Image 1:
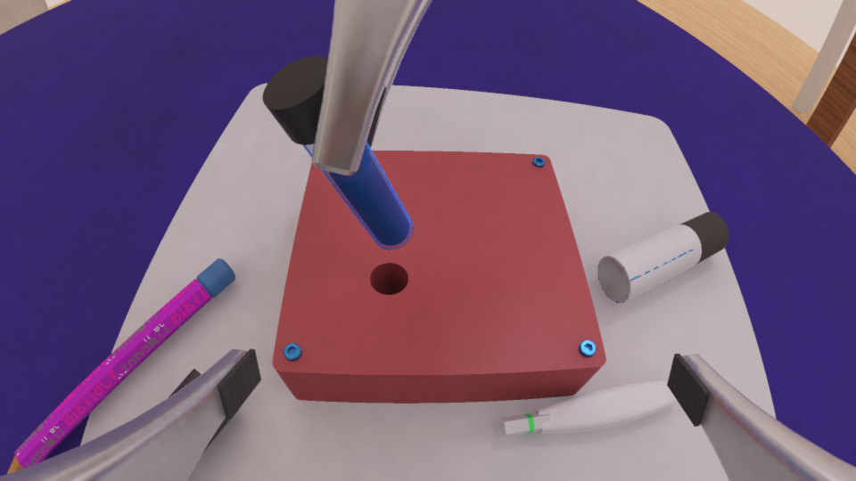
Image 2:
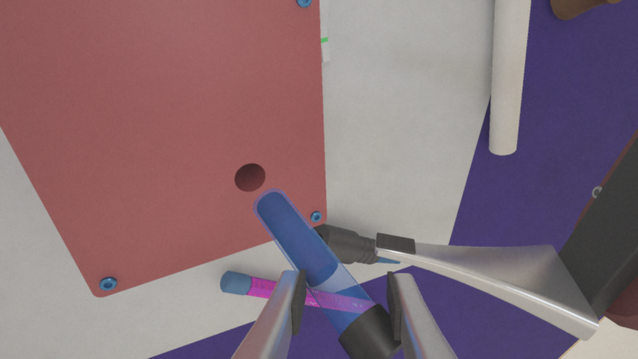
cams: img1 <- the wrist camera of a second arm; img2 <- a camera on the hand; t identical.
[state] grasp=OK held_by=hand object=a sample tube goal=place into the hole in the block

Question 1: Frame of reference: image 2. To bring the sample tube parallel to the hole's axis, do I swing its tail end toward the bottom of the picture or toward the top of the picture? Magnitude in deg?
17° up
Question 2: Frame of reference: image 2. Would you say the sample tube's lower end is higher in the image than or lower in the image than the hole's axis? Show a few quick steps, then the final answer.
Tip at (267, 200), hole at (250, 177)
Gap along the axis ≈ 20.7 mm
Pushed straight in, it lands at (249, 172)
Its miss has a component of 5.0 px toward the top of the picture
Scale that way ≈ 2.51 px/mm
Offset = 5.0 / 2.51 = 2.0 mm
=> Higher
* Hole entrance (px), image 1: (389, 278)
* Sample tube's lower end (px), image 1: (394, 232)
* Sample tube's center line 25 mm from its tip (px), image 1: (357, 175)
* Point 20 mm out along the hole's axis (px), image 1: (386, 234)
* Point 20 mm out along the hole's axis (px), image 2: (268, 204)
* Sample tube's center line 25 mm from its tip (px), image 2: (314, 262)
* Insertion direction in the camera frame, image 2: [-0.44, -0.42, 0.79]
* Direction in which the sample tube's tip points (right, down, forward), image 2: [-0.58, -0.61, 0.54]
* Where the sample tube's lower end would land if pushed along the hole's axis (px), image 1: (396, 278)
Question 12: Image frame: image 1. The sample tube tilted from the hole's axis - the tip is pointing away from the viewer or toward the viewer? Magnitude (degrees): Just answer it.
9° away
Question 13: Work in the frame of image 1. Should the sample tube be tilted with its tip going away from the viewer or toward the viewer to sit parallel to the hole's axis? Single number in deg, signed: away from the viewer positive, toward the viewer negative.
-9
